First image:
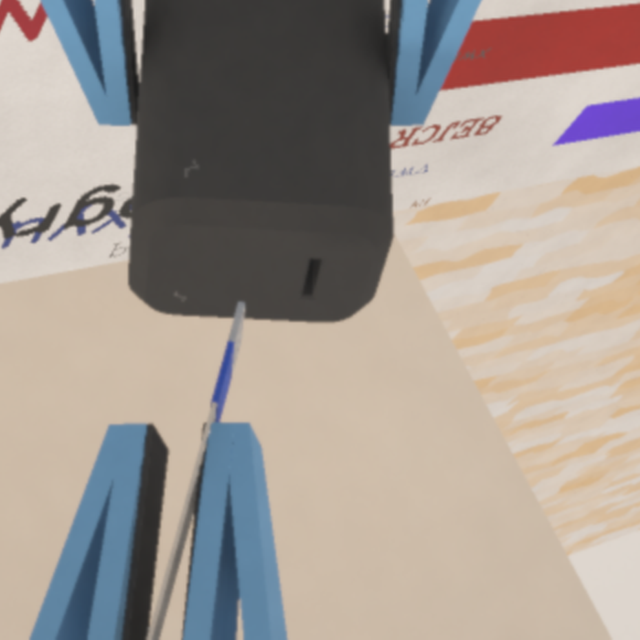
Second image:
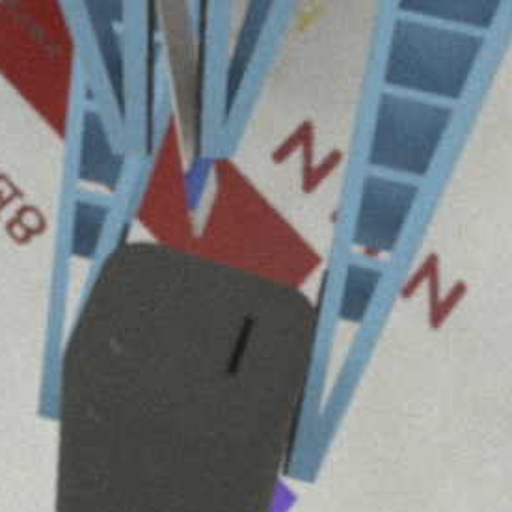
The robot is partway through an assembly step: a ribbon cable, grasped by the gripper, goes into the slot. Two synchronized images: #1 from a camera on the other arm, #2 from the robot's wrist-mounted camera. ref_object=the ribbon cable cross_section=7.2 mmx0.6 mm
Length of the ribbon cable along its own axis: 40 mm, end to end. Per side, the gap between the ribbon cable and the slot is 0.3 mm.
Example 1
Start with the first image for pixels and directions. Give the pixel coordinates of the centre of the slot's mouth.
x=311, y=279
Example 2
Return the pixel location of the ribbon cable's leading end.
x=240, y=322
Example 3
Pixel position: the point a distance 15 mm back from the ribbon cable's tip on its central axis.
x=198, y=474
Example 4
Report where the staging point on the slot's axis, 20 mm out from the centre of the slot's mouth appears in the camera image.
x=313, y=474
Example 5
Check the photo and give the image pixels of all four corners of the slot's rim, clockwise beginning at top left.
x=310, y=259, x=322, y=260, x=313, y=298, x=301, y=297
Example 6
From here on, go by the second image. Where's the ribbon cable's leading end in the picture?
x=205, y=212
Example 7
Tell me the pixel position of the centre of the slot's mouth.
x=240, y=344
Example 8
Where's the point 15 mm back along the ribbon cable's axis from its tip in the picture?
x=189, y=111
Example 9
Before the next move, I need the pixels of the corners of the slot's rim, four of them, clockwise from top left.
x=245, y=314, x=255, y=317, x=235, y=374, x=225, y=371
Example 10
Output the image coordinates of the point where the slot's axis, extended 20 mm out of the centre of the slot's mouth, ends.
x=262, y=233
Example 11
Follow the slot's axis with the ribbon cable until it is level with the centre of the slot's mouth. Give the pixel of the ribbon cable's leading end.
x=198, y=263
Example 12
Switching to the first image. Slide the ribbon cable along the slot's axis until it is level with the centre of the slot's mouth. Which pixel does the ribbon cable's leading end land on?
x=241, y=231
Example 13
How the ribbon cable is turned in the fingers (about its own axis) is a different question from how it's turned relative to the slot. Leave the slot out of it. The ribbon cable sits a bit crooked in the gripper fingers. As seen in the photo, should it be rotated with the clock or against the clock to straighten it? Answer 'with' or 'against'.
against
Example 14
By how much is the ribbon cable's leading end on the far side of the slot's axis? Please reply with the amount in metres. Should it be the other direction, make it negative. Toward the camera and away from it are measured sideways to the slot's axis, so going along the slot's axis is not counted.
-0.0093
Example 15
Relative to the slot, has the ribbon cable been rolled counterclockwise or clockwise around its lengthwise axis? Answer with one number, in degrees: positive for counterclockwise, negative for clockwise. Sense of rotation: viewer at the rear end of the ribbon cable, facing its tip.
2
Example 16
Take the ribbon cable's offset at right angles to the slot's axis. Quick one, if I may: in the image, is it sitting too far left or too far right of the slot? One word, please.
left
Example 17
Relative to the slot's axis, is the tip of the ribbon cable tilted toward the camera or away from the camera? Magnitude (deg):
away, 3°
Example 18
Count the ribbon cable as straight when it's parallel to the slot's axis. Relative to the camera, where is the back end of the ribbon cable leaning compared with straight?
Toward the camera
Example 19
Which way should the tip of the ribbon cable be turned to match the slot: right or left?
Left
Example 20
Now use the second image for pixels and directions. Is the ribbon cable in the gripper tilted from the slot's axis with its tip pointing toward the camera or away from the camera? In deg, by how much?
toward, 4°
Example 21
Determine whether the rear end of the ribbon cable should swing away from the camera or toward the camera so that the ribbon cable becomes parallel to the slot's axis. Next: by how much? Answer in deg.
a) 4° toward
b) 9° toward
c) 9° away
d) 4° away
a
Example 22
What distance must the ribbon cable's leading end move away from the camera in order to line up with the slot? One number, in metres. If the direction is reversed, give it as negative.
-0.0096
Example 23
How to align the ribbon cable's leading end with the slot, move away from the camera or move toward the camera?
toward
